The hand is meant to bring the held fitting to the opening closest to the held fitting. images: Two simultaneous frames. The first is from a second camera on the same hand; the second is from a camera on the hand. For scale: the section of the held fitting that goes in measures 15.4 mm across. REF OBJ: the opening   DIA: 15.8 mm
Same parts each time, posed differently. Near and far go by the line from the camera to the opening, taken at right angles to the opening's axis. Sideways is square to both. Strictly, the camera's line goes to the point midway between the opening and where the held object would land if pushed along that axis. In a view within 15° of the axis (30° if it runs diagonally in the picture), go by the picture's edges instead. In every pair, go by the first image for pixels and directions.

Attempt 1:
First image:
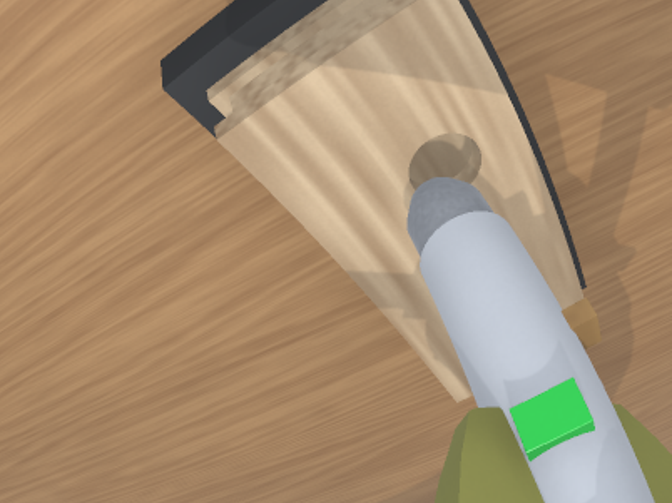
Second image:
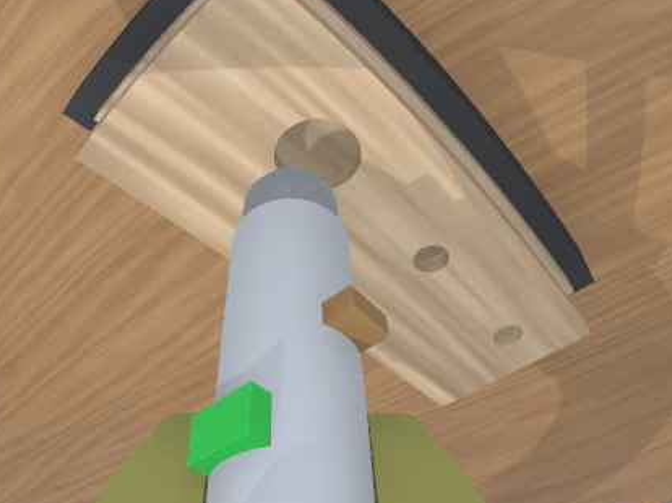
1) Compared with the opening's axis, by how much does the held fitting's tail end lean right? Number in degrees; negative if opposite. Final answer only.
+2
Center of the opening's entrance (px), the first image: (445, 167)
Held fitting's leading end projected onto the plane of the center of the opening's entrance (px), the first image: (420, 172)

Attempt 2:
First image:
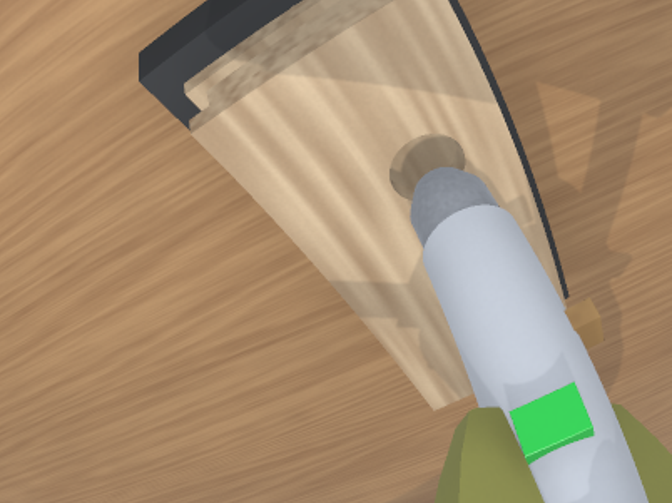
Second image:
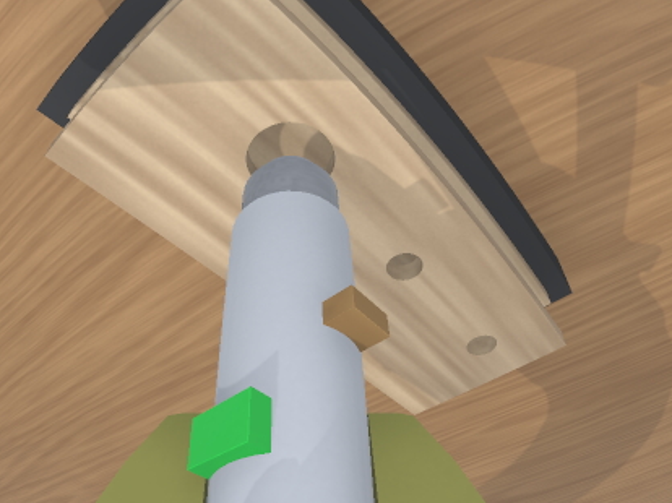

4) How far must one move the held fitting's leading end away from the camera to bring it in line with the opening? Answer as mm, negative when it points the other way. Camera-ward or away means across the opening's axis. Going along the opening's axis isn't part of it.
0.0

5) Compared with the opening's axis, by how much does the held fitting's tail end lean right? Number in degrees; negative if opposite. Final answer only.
0
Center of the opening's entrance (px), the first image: (428, 168)
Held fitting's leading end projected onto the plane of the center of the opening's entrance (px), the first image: (428, 168)

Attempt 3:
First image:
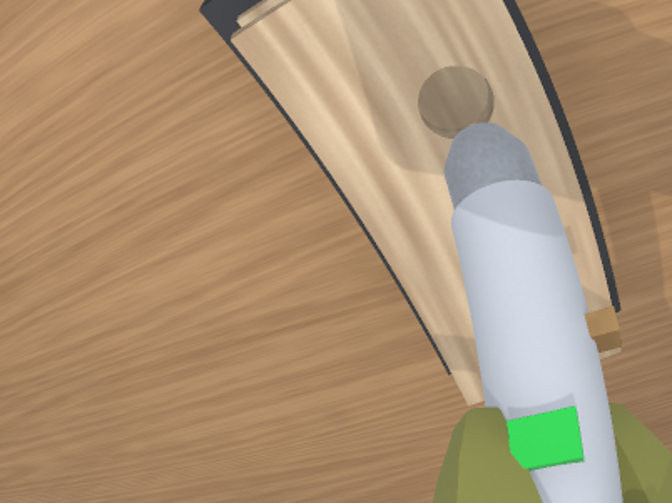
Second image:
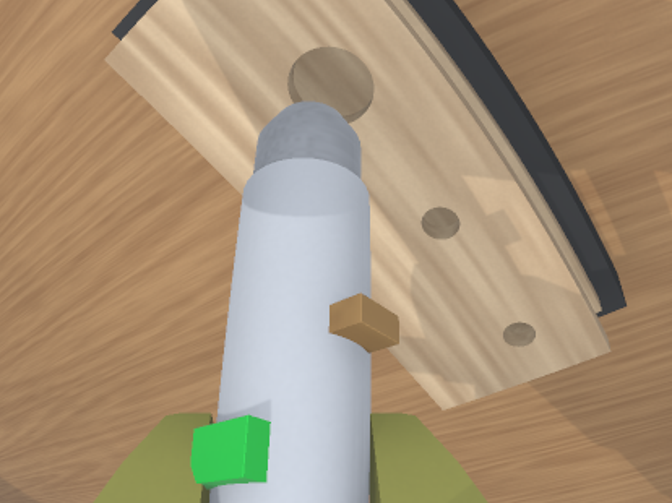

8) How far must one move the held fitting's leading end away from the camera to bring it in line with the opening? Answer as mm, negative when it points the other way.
+0.1
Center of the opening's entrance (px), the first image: (456, 103)
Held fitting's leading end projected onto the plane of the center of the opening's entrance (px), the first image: (456, 102)

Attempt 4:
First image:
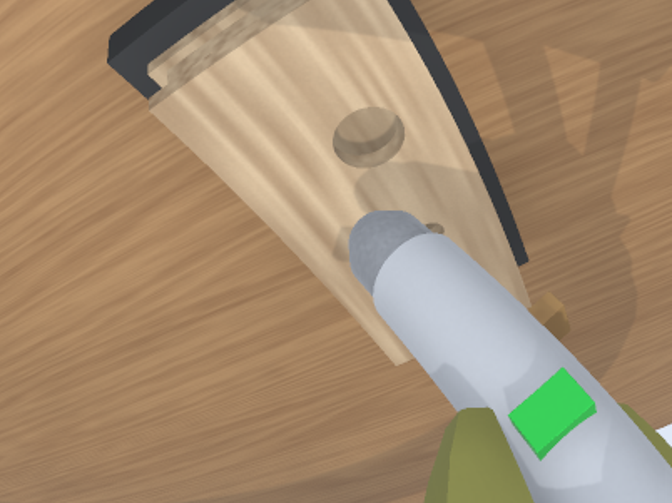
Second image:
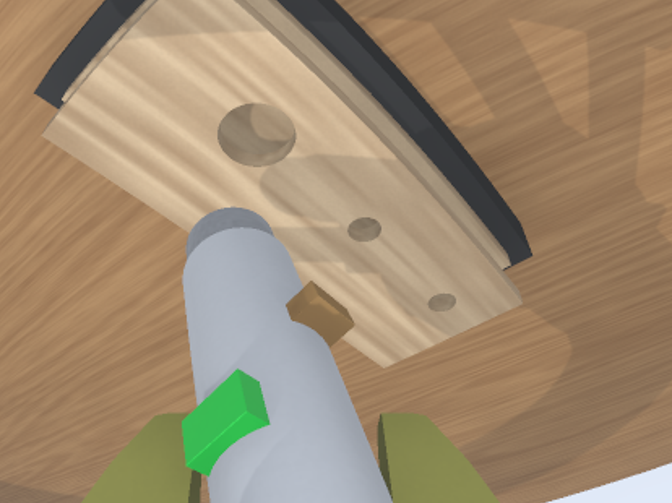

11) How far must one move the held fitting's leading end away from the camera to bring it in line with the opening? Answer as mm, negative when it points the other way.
-2.1

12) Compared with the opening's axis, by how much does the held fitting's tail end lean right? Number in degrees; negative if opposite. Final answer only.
+19
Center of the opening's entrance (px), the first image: (369, 138)
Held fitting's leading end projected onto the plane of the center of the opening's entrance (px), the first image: (343, 157)

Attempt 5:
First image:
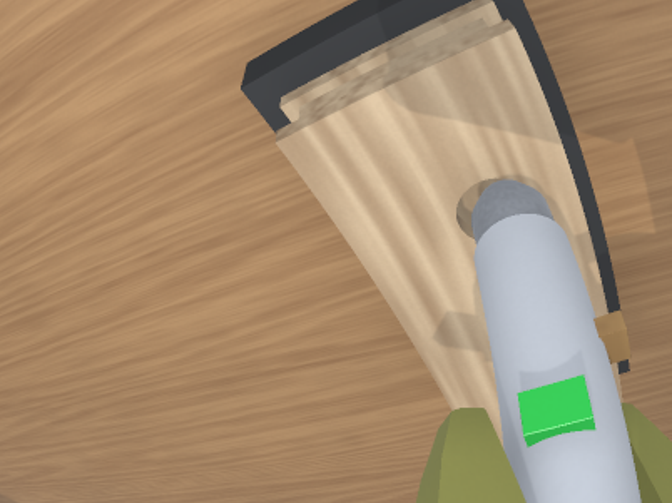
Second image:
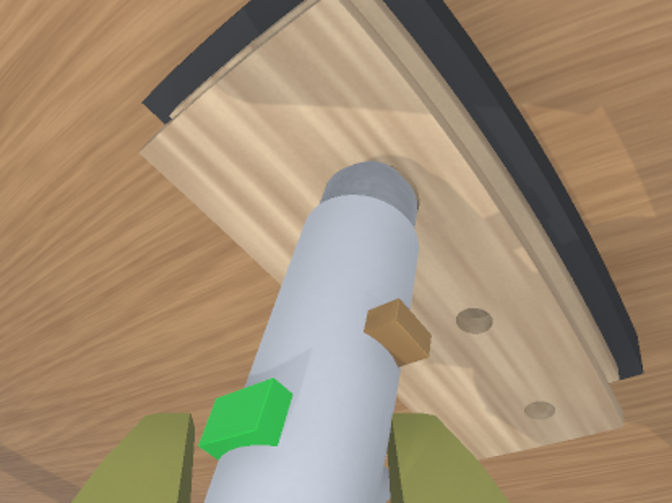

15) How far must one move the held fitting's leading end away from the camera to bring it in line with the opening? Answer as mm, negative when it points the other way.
+3.8

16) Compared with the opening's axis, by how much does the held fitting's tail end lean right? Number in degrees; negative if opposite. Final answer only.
0
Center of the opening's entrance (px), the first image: (493, 211)
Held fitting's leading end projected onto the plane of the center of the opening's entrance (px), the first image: (501, 192)

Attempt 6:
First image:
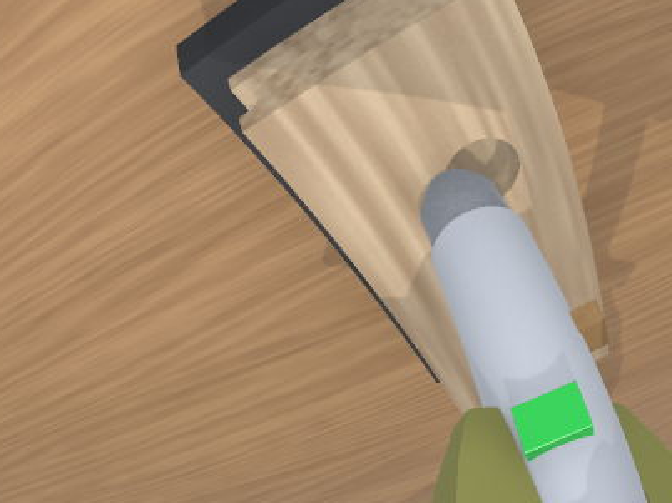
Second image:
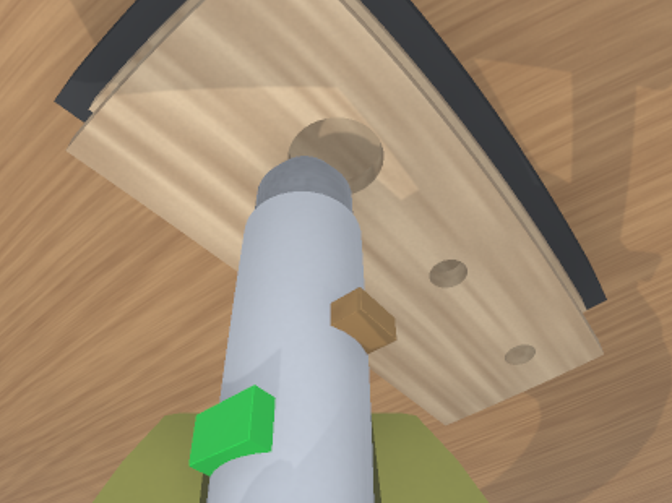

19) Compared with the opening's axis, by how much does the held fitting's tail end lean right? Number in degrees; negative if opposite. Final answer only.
-2
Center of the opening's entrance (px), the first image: (482, 174)
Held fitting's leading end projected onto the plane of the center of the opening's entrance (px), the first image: (451, 191)
